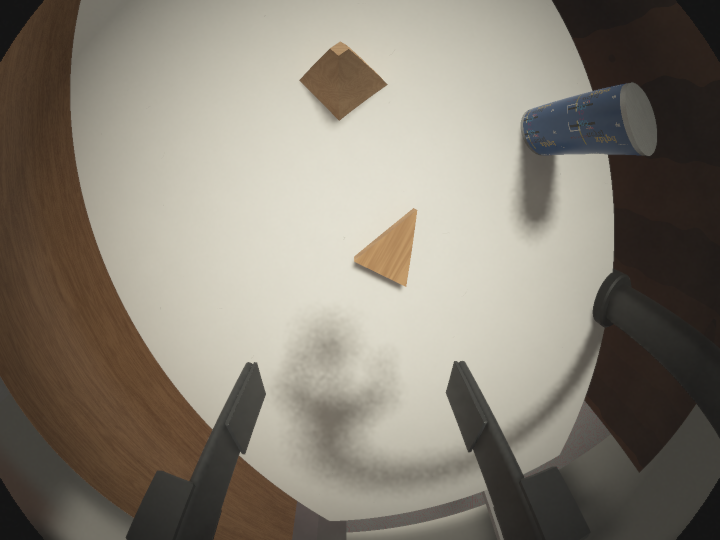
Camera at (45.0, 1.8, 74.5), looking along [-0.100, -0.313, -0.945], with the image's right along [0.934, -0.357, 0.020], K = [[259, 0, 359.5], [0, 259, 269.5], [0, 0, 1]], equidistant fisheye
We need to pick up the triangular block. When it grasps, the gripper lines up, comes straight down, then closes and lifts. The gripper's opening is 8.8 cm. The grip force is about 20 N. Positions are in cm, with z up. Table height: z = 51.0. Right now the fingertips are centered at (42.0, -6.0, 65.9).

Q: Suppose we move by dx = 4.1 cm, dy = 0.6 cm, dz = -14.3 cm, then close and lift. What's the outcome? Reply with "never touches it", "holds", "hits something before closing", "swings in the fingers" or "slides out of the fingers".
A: holds

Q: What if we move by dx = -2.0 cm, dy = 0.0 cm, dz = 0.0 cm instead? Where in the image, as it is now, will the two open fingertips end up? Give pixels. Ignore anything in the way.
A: (231, 385) and (409, 391)

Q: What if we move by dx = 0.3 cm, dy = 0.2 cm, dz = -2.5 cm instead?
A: (277, 344) and (439, 342)
